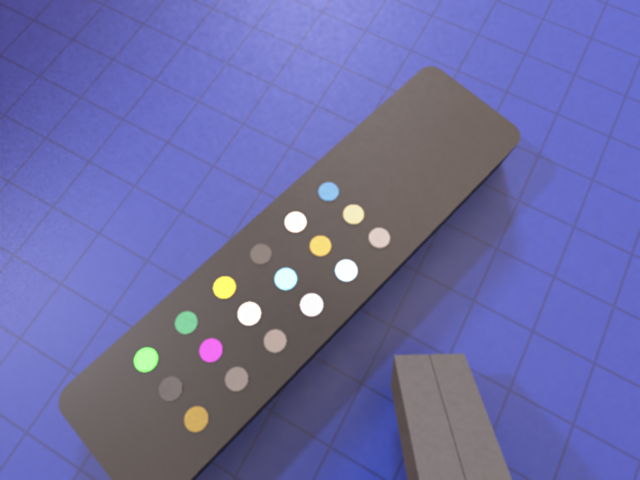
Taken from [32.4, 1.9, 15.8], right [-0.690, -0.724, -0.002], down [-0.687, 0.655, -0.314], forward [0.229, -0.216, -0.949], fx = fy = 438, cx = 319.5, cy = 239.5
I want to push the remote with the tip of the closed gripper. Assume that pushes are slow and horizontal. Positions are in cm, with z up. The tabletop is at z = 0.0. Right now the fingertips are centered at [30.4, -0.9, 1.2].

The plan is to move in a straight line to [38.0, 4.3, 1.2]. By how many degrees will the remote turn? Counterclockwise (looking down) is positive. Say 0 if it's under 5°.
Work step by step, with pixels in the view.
The push goes from [426, 369] to [152, 310].
In the view, it goes mostly left.
The center of mass is at [312, 261].
The push's line passes below the center of mass.
Pushing left, below the center of mass, turns it clockwise.
Answer: -30
